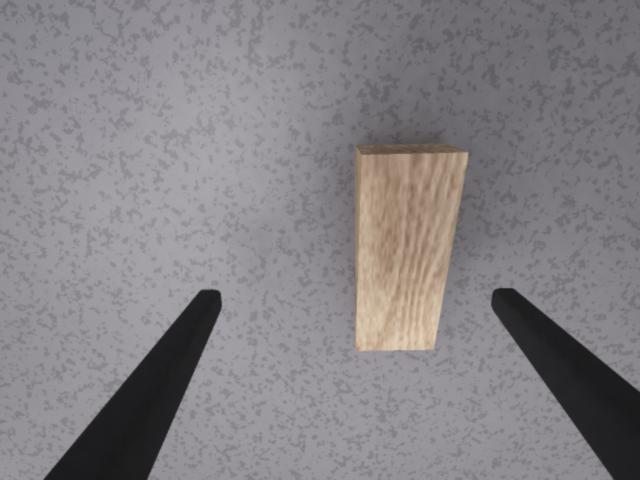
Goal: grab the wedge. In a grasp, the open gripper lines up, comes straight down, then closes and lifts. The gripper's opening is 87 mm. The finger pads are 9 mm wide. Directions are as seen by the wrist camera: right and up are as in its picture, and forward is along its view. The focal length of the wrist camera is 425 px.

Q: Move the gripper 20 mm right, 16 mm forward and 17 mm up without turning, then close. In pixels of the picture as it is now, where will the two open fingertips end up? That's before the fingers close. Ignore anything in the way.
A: (288, 247) and (531, 246)

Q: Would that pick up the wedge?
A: Yes

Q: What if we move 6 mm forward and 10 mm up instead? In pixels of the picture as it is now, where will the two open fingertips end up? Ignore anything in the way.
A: (225, 266) and (483, 265)

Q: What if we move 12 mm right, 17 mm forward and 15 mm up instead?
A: (265, 250) and (505, 249)

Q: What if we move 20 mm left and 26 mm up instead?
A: (160, 217) and (430, 216)
